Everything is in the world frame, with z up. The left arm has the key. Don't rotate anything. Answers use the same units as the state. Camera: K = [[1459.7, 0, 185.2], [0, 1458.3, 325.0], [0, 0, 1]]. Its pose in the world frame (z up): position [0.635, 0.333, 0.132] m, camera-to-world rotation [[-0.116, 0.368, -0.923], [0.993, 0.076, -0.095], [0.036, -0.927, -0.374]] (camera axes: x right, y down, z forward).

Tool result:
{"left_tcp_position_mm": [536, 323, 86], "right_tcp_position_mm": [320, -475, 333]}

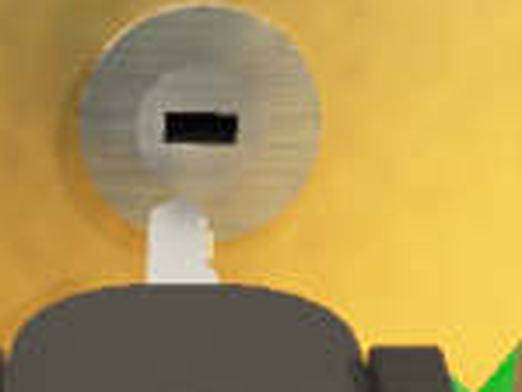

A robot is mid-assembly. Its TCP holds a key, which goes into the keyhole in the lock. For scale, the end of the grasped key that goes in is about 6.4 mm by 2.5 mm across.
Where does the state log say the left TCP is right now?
[536, 323, 86]
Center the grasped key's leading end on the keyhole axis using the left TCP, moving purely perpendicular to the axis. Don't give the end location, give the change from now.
[0, 2, 6]
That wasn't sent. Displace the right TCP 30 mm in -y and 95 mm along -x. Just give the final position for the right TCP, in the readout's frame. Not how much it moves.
[225, -505, 333]
